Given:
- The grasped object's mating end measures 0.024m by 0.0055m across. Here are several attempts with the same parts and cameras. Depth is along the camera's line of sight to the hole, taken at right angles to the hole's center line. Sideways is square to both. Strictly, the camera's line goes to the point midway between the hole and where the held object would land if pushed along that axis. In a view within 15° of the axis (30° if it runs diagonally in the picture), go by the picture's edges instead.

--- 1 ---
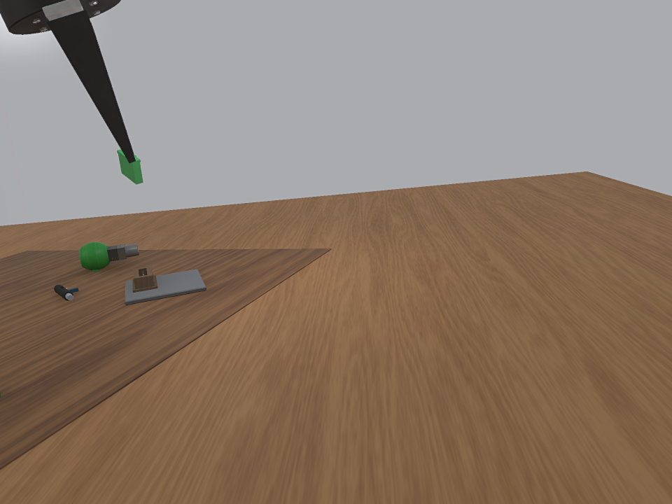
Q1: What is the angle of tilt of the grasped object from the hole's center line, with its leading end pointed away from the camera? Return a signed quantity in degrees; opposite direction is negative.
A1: +20
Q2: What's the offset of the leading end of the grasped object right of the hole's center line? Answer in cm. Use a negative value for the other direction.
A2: +0.45
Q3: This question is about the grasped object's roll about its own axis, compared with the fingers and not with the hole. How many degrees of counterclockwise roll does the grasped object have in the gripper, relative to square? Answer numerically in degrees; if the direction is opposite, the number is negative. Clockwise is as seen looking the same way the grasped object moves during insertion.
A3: +22
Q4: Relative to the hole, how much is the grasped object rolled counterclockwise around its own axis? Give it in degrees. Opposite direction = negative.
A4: +22
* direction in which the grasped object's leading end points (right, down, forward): [-0.02, 0.84, 0.54]

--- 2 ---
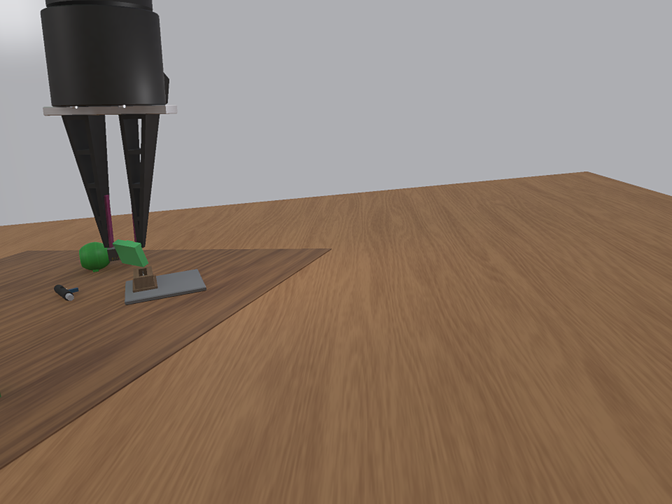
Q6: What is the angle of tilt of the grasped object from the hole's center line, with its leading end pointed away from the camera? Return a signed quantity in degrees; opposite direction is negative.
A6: +15
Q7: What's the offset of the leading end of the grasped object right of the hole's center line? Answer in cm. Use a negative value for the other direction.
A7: -0.41
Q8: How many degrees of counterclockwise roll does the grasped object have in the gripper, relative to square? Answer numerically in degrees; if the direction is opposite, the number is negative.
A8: -25
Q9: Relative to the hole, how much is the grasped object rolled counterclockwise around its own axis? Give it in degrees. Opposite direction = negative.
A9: +38
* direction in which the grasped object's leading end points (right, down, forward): [0.21, 0.82, 0.52]

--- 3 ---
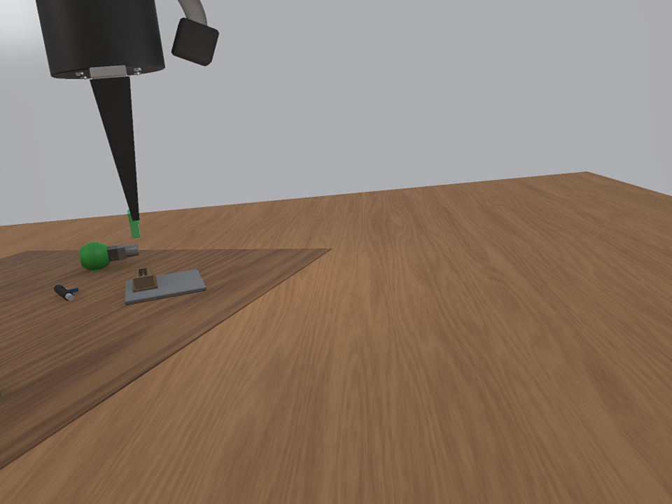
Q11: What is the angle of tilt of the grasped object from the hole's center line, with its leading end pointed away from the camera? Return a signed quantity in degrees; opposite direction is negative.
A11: 0
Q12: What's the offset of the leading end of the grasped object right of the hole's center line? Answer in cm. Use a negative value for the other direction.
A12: 0.00
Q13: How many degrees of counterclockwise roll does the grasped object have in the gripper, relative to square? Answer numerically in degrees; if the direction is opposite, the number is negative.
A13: 0
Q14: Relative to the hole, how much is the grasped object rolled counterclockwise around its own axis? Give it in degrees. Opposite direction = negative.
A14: 0
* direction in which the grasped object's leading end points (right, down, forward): [0.10, 0.97, 0.24]

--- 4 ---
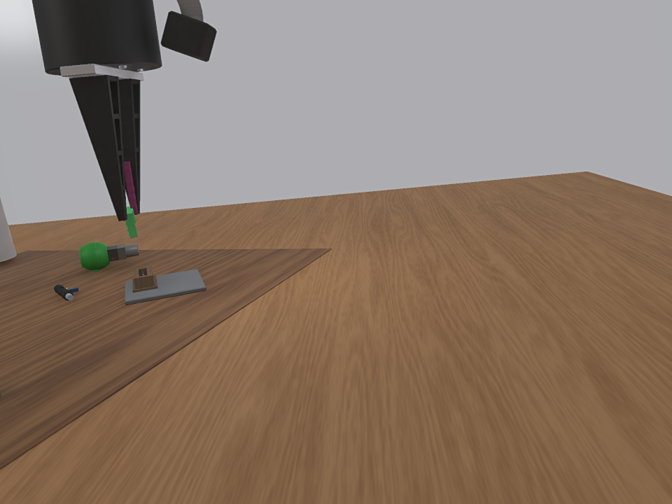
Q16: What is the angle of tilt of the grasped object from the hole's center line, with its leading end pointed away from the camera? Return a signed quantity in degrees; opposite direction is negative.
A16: +5
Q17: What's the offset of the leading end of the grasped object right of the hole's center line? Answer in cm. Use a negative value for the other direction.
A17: -0.22
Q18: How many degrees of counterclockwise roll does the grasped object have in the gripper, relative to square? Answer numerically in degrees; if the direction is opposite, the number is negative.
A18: +24
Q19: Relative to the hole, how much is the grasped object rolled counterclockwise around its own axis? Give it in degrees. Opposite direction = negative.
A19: +4
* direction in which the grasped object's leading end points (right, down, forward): [0.12, 0.94, 0.33]

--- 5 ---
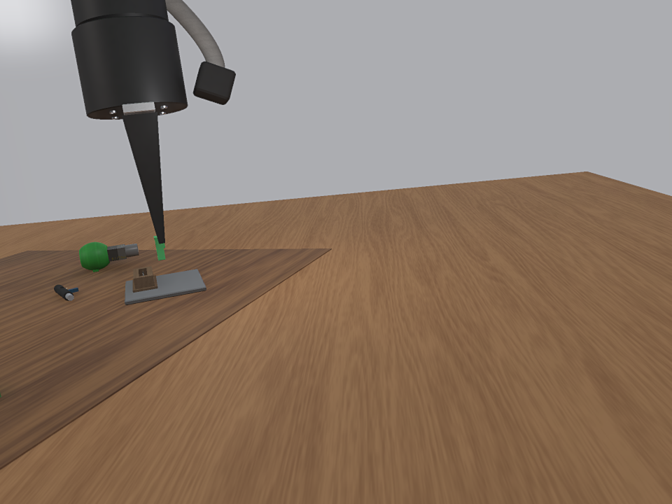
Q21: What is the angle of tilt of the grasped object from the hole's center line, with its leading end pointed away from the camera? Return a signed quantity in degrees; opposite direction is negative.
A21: -6
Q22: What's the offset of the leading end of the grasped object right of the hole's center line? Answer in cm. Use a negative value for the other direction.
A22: +1.55
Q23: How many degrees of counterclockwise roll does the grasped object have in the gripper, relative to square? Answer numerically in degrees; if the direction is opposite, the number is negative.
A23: 0
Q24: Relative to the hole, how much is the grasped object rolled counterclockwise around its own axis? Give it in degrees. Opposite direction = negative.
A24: 0
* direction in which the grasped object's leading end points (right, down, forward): [0.14, 0.98, 0.13]

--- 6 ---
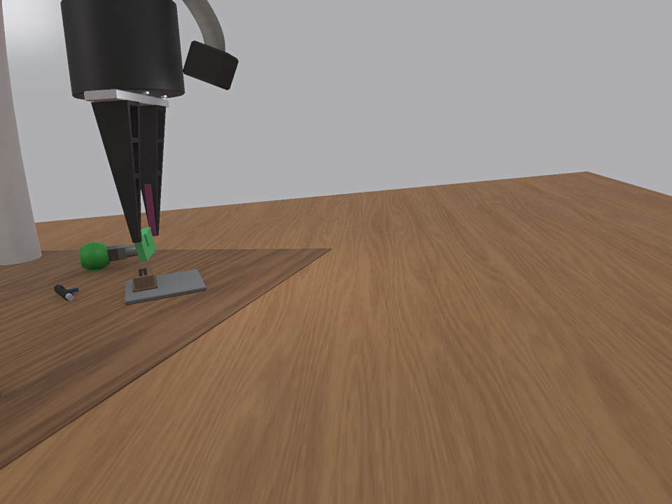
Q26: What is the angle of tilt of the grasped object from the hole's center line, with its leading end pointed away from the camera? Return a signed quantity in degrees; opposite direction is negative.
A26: +5
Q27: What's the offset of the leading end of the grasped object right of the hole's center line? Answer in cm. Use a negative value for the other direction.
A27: +0.61
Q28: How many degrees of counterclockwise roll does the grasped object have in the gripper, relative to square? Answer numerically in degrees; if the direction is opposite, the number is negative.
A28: +4
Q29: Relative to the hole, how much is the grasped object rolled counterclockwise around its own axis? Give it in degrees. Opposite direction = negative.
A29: -19
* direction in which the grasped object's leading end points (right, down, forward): [0.18, 0.92, 0.35]

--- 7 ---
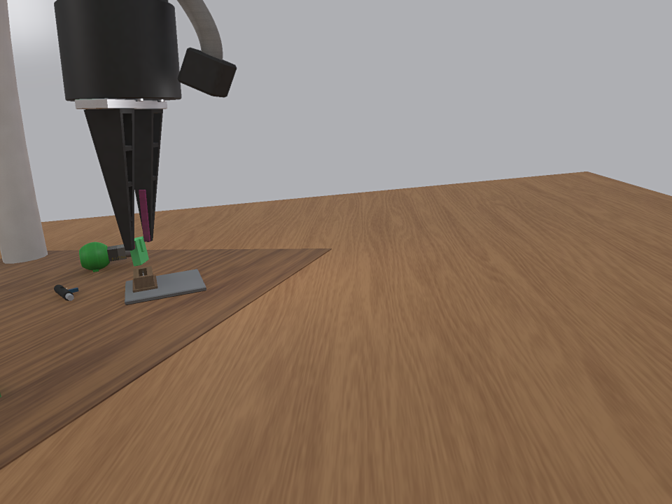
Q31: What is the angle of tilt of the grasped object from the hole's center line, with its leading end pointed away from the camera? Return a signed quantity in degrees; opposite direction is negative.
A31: -5
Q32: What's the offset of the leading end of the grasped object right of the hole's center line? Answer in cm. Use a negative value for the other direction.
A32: +0.04
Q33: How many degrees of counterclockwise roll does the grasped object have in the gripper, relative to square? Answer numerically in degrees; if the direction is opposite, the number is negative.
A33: +13
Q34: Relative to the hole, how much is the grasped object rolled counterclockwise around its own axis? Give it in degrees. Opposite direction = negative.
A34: -13
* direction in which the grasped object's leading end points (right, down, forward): [0.18, 0.97, 0.17]

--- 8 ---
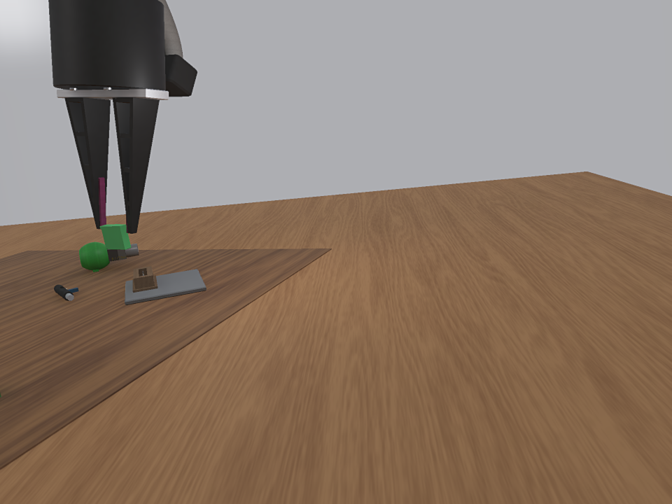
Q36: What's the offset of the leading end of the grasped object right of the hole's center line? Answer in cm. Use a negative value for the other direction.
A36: -1.39
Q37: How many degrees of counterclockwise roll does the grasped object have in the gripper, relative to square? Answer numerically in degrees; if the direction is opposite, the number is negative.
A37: -7
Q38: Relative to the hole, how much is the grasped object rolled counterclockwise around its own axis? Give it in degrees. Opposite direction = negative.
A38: +36
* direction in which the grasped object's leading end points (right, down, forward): [0.15, 0.96, 0.24]
